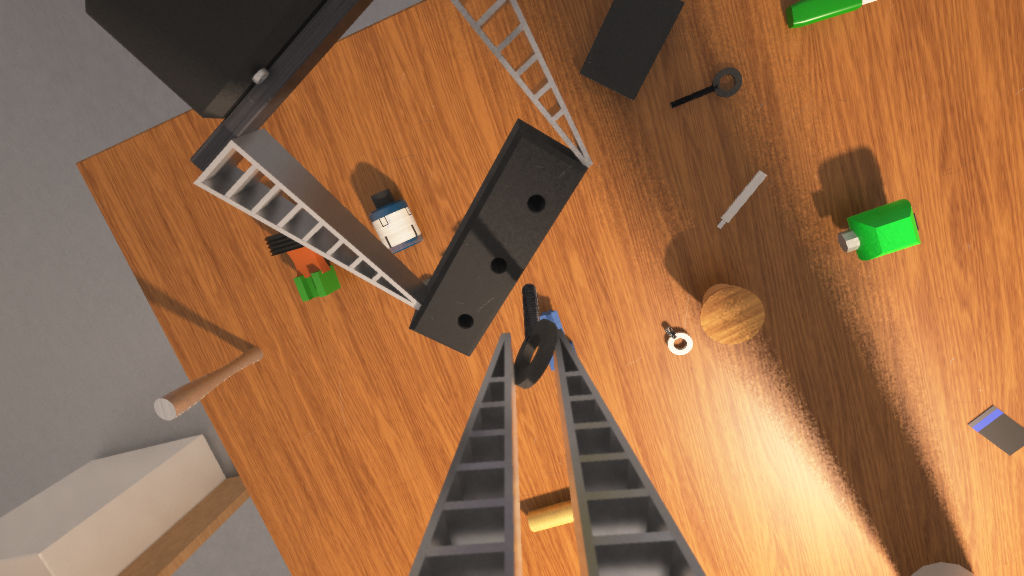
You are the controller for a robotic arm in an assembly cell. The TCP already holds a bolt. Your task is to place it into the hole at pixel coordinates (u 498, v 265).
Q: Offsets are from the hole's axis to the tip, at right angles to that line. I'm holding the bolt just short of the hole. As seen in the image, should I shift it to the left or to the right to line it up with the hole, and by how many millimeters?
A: To the left, 10.2 mm
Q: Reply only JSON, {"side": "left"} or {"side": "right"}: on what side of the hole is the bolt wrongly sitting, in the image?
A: {"side": "right"}
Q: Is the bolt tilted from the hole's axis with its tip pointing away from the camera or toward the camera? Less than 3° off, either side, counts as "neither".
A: neither
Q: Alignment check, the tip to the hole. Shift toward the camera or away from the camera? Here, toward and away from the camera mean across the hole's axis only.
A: Toward
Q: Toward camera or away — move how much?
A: 8.7 mm toward the camera.
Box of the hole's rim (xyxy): [490, 257, 507, 273]
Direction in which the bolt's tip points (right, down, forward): [-0.01, -0.43, 0.90]
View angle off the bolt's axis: 26°
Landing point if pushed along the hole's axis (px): (528,287)
